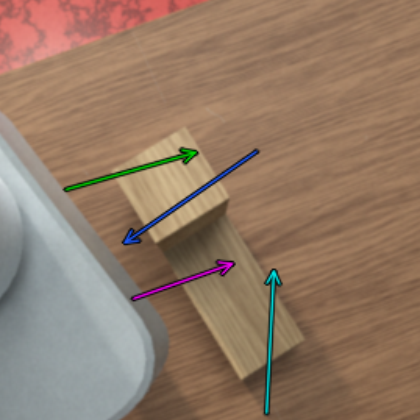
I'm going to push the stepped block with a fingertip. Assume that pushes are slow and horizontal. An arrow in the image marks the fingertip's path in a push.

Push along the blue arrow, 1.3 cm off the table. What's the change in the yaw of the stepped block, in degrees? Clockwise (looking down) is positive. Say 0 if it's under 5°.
-45
